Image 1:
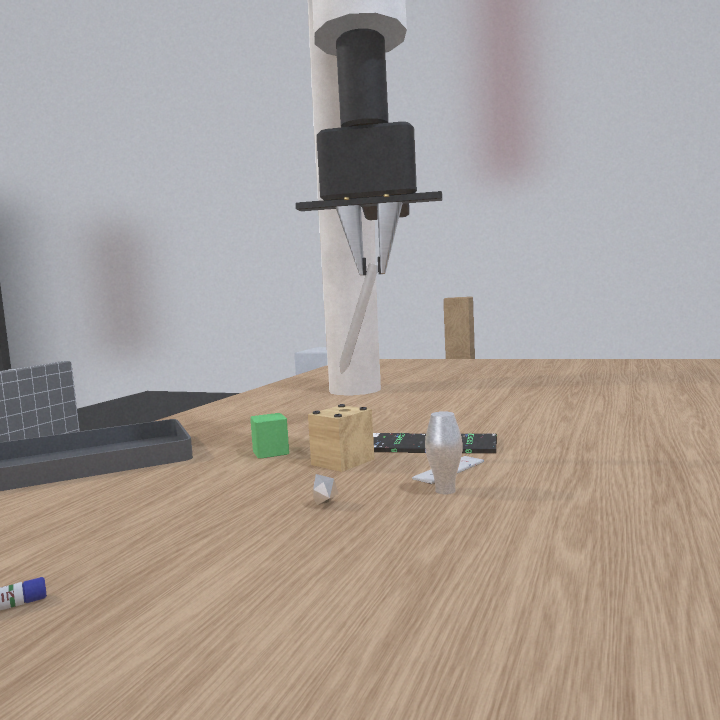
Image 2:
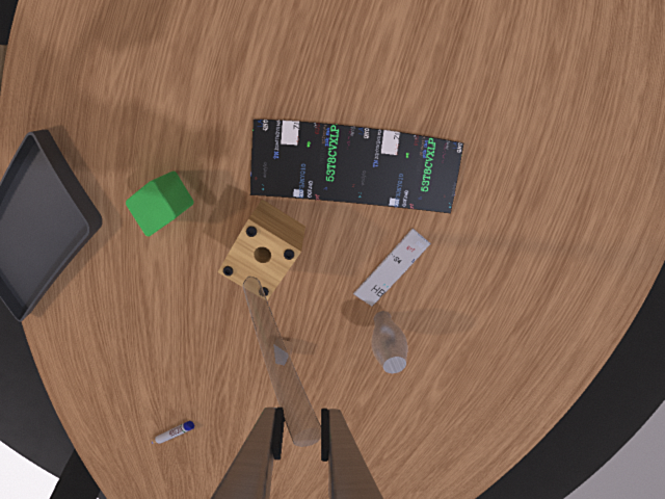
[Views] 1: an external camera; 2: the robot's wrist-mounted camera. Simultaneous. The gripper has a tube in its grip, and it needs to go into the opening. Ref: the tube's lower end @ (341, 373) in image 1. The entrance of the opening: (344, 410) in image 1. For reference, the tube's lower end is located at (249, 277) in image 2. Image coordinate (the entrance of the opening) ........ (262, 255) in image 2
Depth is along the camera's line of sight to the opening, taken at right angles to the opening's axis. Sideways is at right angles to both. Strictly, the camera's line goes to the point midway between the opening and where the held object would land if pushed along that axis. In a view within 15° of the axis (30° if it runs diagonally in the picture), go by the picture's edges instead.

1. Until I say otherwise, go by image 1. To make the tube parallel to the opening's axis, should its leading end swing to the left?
No

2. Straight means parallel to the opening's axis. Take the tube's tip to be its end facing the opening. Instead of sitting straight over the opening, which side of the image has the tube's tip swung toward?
Left

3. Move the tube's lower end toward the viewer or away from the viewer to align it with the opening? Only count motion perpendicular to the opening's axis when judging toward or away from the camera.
Toward

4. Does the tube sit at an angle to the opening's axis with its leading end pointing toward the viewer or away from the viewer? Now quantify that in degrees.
4° away

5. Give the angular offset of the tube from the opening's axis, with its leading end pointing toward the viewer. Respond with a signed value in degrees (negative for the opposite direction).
-4
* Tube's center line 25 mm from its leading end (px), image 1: (349, 346)
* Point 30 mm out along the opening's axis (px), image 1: (342, 377)
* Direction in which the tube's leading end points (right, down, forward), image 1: [-0.29, 0.94, 0.17]
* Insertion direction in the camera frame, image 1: [0.06, 0.99, 0.13]
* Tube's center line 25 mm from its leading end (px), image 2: (257, 302)
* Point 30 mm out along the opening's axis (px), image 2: (253, 278)
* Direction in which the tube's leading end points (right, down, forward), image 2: [-0.37, -0.37, 0.85]
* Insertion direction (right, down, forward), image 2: [-0.02, -0.40, 0.92]
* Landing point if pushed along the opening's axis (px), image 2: (260, 251)
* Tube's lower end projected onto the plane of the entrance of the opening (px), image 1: (343, 409)

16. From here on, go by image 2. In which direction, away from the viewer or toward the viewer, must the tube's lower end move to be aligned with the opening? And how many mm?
1 mm away

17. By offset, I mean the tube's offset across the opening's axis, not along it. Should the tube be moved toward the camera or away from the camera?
away from the camera
